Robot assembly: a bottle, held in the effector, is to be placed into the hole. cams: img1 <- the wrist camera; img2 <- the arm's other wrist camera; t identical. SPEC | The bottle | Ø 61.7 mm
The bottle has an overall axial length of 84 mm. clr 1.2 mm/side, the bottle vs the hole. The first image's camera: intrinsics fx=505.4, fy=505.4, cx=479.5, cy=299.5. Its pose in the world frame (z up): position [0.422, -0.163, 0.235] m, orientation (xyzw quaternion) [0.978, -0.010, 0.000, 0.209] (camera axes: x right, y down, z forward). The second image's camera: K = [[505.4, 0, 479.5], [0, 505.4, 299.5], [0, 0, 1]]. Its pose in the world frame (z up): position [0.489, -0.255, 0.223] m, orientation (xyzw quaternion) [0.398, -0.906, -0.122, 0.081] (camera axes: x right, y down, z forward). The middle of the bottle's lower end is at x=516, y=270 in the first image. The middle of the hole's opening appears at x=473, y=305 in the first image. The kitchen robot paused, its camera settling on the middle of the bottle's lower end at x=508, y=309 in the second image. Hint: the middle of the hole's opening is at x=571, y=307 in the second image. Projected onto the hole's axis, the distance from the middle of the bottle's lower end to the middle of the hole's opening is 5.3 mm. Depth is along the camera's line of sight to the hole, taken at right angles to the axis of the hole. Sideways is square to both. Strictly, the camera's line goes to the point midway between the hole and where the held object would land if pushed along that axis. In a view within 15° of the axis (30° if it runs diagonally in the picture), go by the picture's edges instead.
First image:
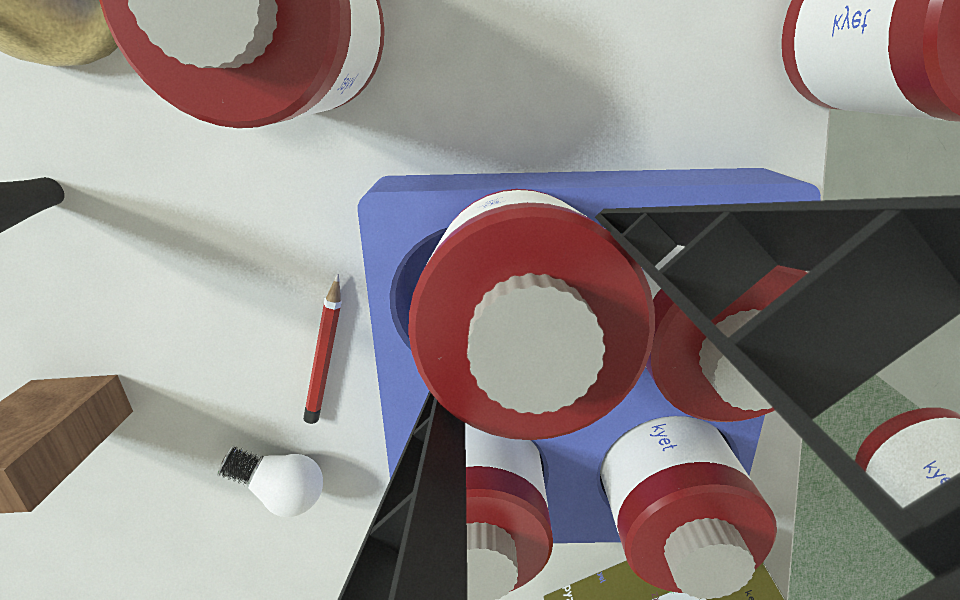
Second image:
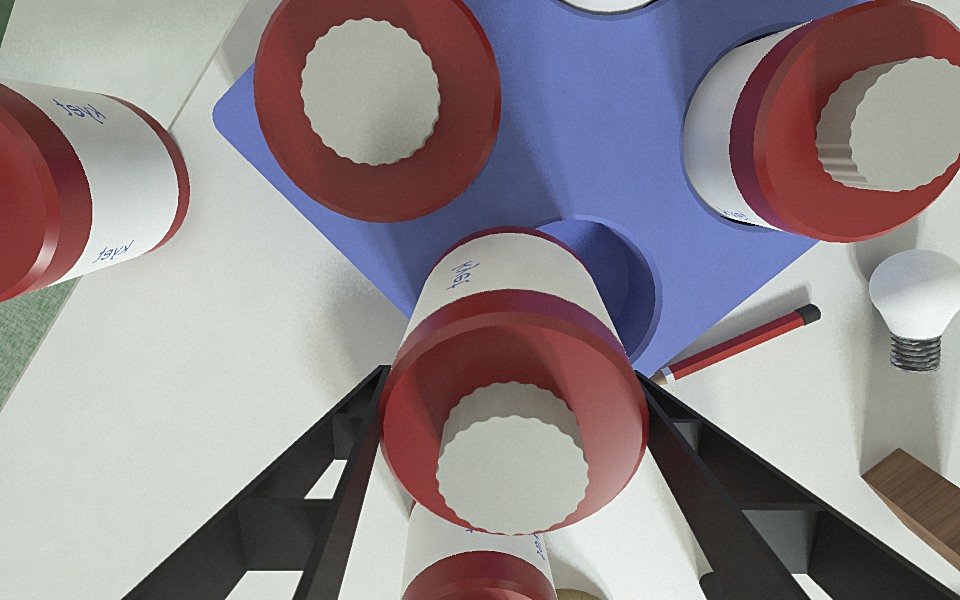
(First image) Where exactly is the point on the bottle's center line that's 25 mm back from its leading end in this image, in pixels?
x=520, y=286
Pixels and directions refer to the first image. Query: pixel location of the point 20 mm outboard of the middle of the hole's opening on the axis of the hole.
x=472, y=327
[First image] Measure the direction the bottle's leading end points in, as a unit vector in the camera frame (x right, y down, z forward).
[0.02, -0.27, 0.96]
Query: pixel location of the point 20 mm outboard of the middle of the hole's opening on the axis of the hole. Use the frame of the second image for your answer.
x=585, y=325
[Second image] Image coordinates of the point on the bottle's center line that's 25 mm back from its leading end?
x=509, y=341
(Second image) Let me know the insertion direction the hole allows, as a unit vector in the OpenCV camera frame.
[-0.05, -0.28, 0.96]
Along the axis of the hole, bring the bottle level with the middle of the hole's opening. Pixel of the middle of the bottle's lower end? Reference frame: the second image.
x=507, y=304
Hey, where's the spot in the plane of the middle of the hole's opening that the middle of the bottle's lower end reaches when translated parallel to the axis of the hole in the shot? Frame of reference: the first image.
x=515, y=265
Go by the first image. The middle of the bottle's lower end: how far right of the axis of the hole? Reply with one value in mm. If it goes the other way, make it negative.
18
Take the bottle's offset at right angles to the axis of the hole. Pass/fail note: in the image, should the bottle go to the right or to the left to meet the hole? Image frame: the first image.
To the left
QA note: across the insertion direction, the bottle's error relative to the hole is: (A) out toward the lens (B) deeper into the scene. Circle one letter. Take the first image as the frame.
A
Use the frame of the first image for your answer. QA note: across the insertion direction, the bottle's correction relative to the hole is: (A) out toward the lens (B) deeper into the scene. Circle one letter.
B
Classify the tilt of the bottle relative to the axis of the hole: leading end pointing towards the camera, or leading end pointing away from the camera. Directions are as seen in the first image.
away
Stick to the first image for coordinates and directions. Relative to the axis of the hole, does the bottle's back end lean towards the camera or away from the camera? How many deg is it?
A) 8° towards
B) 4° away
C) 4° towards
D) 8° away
A
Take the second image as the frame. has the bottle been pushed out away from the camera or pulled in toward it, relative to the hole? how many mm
pulled in toward the camera, 13 mm
